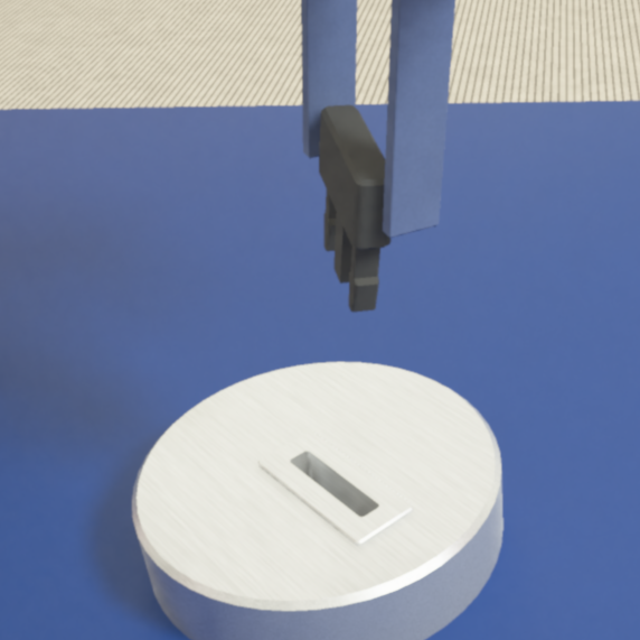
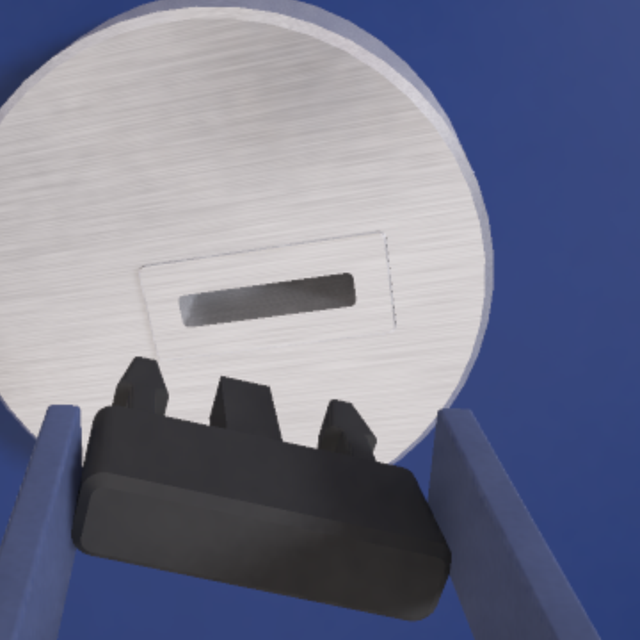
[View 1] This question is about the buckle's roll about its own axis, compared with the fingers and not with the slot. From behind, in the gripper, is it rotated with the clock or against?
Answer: with

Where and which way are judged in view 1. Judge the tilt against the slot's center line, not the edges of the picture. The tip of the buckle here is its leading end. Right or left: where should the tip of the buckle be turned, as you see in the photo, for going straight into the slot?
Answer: right

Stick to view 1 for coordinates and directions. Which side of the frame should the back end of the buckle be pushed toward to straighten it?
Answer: Left

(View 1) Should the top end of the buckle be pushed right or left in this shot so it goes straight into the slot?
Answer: Left.

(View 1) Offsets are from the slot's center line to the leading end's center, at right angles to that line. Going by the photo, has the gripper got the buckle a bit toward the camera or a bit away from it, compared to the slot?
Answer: A bit away from the camera, 4.7 mm.

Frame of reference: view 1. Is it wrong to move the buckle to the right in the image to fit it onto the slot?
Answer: Yes

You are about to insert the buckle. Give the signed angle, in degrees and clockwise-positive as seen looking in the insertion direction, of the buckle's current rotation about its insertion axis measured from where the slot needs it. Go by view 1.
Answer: +24°

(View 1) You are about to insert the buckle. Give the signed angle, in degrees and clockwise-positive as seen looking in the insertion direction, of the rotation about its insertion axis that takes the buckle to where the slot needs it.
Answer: -24°

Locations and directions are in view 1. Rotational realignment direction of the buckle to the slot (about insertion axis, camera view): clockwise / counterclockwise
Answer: counterclockwise

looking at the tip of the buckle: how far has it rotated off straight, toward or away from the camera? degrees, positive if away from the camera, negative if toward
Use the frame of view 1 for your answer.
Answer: +5°

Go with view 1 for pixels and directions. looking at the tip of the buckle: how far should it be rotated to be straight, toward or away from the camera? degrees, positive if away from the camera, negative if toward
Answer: -5°
